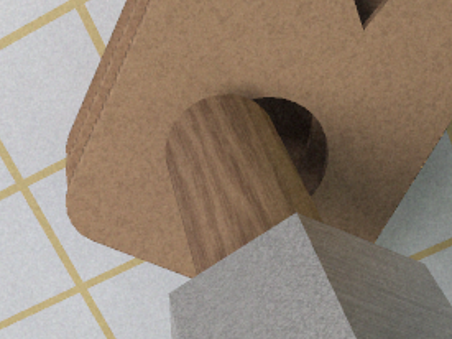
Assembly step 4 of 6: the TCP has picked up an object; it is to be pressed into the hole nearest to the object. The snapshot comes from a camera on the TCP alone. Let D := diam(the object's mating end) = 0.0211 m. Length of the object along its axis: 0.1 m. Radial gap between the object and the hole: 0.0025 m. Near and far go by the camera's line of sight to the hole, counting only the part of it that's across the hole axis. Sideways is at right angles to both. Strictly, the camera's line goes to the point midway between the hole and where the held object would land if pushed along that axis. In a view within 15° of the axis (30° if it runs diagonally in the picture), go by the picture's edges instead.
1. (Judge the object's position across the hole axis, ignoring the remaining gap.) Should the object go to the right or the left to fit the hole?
It should go to the right.
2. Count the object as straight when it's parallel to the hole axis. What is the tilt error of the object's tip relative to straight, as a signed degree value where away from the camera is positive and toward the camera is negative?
-3°
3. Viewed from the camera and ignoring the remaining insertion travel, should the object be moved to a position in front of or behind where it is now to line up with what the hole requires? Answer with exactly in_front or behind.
behind
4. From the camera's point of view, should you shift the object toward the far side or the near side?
The far side
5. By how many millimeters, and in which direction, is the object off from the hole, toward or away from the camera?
9 mm toward the camera
